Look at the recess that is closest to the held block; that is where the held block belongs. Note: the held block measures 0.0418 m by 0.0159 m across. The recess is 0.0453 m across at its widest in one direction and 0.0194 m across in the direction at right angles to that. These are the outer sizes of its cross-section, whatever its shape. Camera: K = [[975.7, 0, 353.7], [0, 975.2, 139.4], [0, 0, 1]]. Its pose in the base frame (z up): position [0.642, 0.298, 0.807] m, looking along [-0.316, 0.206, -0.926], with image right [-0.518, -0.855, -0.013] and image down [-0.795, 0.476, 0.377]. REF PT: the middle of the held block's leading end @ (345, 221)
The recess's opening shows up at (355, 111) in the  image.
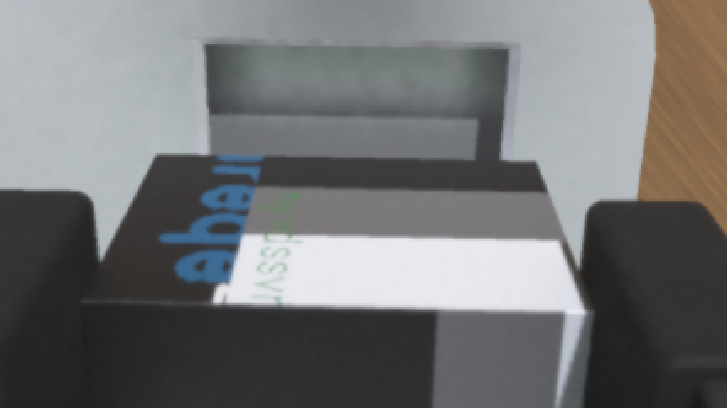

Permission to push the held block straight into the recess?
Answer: Yes. It's lined up and straight, so slide it straight in.

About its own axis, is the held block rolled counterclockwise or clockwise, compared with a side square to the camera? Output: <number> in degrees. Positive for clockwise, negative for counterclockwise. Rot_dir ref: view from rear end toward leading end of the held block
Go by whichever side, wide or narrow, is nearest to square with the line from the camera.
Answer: -2.3

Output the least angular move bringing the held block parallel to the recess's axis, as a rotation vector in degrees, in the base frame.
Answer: [0, 0, 0]

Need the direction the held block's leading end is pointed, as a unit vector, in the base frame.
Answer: [0.00, -0.01, -1.00]

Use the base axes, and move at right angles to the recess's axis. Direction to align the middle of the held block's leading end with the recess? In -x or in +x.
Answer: -x
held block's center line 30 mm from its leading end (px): (336, 383)
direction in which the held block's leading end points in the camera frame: [0.02, -0.38, 0.92]
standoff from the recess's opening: 38 mm
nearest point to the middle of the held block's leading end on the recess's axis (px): (351, 228)
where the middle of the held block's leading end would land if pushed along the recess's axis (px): (350, 105)
